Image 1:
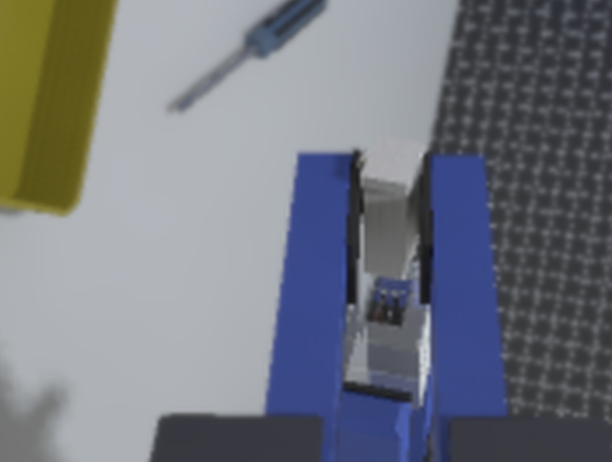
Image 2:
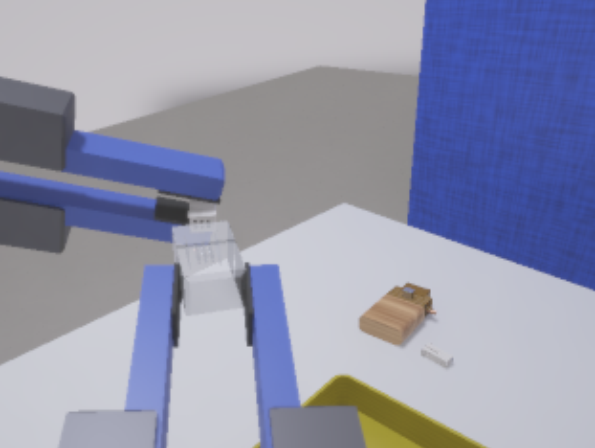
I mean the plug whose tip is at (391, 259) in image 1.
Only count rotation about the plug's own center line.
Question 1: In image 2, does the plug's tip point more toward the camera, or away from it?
Toward
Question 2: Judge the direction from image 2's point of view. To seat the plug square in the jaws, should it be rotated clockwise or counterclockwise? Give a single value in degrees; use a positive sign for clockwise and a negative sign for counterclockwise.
15
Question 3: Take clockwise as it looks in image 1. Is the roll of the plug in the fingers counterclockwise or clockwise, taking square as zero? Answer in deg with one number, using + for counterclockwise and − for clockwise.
-15
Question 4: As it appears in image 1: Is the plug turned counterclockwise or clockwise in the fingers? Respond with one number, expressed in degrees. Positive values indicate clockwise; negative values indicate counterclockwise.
15
